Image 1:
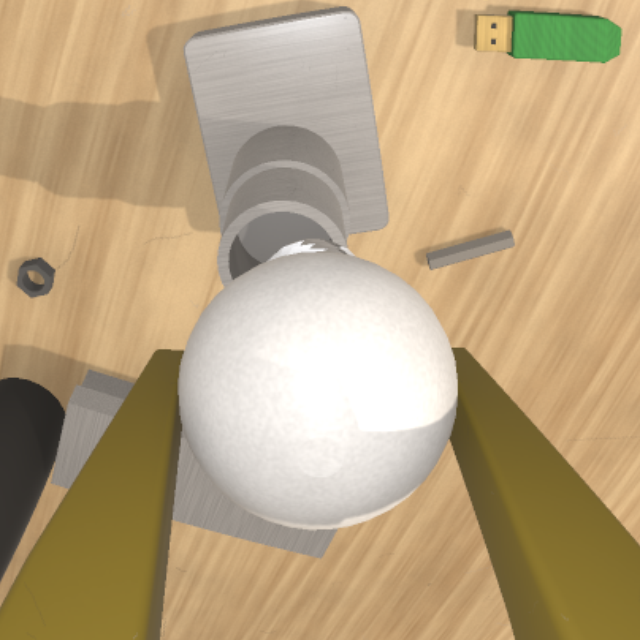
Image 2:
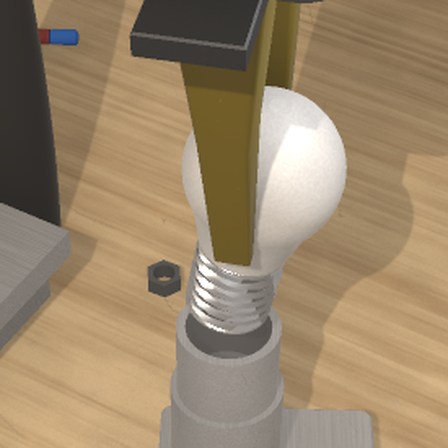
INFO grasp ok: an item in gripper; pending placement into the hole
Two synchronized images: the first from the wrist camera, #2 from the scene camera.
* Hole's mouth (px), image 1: (282, 262)
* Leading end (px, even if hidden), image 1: (313, 292)
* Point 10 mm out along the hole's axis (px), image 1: (282, 280)
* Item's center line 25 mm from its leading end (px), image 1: (315, 329)
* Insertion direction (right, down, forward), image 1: [0.06, -0.42, 0.91]
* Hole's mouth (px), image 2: (228, 326)
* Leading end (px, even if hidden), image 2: (227, 303)
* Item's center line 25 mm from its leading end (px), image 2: (243, 244)
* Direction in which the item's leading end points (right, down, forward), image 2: [-0.17, 0.66, 0.73]
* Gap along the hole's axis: 17.4 mm
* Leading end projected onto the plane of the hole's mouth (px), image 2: (226, 343)
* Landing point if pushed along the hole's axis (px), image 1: (312, 260)
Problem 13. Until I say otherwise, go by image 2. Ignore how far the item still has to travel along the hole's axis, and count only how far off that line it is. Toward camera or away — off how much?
7.1 mm toward the camera.
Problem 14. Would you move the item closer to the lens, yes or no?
No
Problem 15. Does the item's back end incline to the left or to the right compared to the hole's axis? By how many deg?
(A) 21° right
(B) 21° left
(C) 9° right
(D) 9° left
C
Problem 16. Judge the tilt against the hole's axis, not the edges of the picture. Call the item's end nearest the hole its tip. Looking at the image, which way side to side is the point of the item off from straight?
Left
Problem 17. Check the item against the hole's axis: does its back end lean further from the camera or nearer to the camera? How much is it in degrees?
Nearer, 1°
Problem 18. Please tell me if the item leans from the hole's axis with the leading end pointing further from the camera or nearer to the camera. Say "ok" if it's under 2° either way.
ok
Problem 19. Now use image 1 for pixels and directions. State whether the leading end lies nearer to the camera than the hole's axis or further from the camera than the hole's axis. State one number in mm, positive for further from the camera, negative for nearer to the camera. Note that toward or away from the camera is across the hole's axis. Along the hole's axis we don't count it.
-0.5
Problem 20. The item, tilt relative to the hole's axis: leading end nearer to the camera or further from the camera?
Further
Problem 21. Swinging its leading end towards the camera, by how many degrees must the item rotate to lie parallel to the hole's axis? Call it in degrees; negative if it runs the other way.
10
